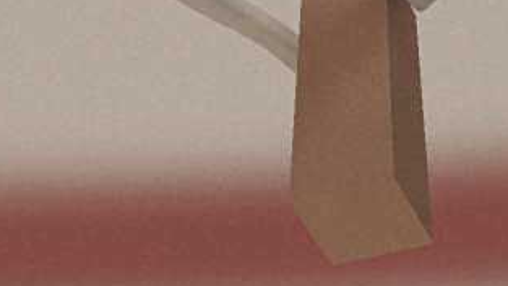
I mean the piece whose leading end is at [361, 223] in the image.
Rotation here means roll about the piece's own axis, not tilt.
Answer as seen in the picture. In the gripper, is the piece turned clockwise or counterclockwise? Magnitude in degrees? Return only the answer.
26° clockwise

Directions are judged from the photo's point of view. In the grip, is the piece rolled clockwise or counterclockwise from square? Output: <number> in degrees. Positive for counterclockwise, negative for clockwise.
-26
